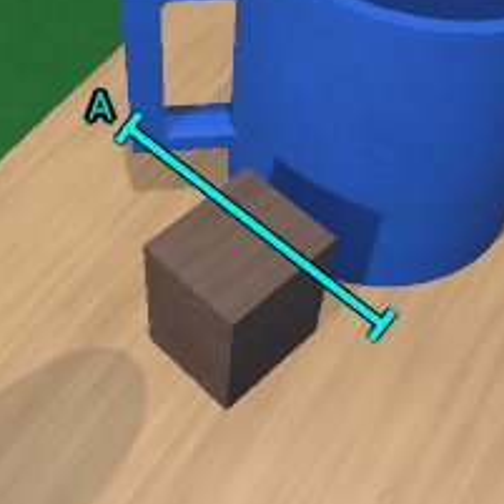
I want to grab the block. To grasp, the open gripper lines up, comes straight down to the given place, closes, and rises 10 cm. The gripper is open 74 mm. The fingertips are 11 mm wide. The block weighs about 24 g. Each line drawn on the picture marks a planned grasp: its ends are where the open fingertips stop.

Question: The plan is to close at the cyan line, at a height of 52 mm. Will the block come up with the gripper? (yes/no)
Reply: no
